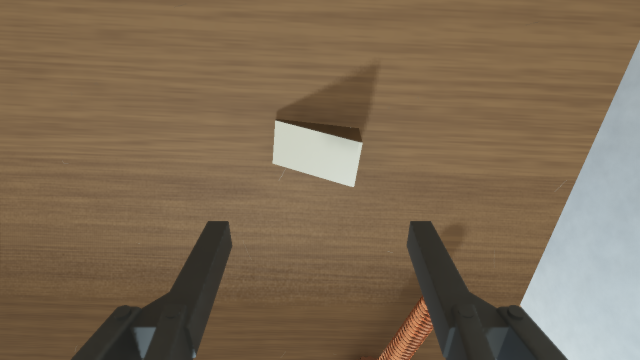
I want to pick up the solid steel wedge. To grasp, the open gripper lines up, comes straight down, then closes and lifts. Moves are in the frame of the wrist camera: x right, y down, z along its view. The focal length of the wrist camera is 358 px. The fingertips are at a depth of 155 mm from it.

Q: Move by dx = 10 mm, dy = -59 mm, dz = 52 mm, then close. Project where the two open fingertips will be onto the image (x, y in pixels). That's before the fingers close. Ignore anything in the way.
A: (270, 118) and (403, 118)

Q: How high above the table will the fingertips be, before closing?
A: 11 mm

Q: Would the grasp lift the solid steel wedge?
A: No.

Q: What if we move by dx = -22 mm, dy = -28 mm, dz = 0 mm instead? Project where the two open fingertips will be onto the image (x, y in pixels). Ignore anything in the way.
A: (179, 170) and (356, 170)

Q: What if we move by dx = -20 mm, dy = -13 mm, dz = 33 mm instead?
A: (208, 200) and (355, 200)

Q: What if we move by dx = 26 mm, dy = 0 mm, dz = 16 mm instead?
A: (293, 229) and (454, 229)

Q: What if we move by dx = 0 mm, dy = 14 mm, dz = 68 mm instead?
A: (257, 239) and (381, 239)
